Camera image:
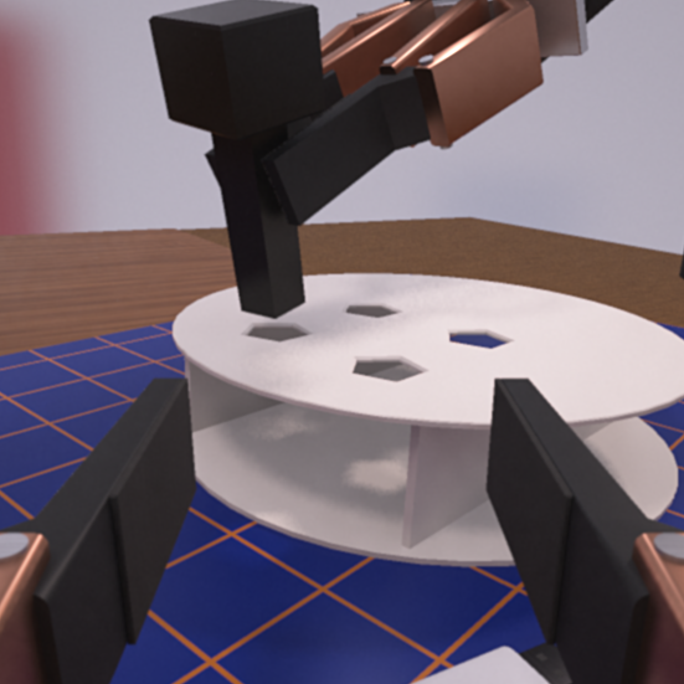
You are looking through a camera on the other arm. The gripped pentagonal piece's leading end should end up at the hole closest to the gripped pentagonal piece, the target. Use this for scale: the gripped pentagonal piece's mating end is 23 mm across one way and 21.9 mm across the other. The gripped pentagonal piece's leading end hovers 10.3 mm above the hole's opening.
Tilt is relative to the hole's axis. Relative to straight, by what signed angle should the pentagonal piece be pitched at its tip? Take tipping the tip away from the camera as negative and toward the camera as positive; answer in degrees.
+16.4°
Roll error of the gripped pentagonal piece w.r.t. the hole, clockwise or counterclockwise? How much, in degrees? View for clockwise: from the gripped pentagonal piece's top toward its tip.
Clockwise, 1.7°
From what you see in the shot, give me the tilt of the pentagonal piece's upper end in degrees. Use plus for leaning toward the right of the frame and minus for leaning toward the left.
-7.3°
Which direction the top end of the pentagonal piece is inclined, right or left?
It is inclined to the left.
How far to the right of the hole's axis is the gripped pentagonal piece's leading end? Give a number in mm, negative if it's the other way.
-1
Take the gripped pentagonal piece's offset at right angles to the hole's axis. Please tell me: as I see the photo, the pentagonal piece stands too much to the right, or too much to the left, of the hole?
Too much to the left
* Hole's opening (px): (276, 330)
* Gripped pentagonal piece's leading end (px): (273, 304)
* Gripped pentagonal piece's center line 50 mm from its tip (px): (254, 168)
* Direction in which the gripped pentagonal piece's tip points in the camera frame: [0.06, 0.81, 0.59]
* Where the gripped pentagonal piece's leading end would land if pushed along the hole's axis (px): (272, 331)
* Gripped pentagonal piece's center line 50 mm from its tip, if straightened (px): (274, 159)
